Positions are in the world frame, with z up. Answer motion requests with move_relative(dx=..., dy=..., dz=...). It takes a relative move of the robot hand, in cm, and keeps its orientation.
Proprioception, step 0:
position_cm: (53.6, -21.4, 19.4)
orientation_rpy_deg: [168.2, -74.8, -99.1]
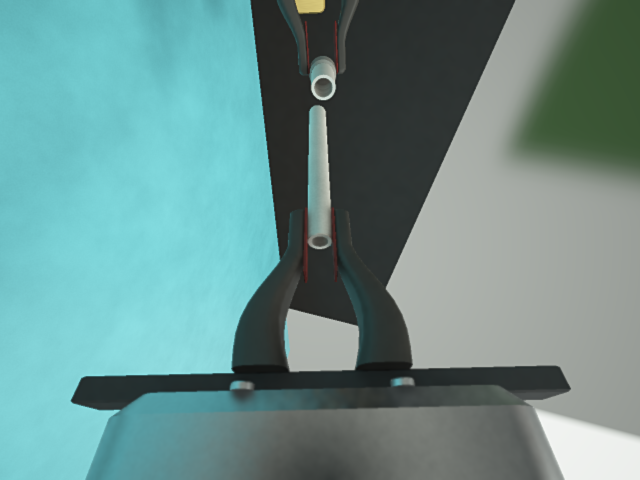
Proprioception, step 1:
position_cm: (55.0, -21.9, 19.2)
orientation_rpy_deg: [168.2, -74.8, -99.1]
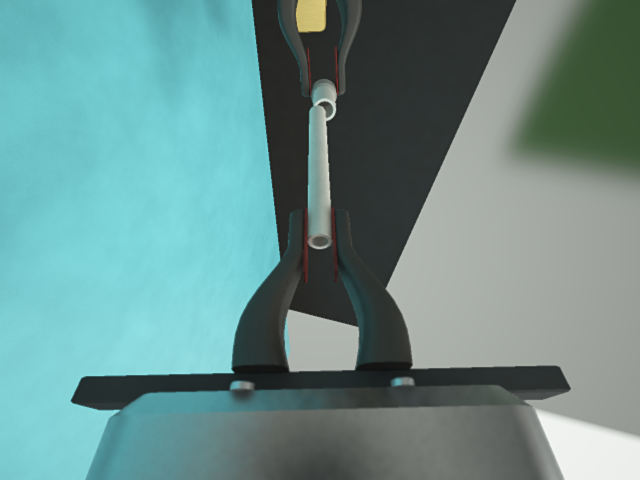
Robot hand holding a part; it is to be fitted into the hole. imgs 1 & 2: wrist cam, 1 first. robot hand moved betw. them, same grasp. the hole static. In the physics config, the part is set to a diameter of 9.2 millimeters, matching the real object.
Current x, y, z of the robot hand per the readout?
(55.0, -21.9, 19.2)
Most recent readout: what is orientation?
[168.2, -74.8, -99.1]
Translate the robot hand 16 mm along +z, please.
move_relative(dx=0.0, dy=0.0, dz=1.6)
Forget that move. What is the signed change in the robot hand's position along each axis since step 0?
(1.4, -0.5, -0.2)
